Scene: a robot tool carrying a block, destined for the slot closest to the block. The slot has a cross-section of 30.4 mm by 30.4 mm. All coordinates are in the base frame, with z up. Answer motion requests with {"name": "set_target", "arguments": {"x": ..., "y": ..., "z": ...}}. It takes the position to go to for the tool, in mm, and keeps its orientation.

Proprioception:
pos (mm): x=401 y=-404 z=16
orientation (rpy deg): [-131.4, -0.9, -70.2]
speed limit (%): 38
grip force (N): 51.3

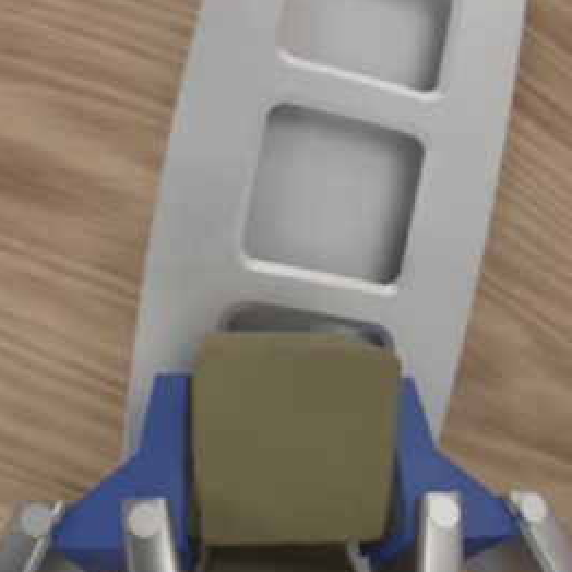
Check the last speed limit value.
38%
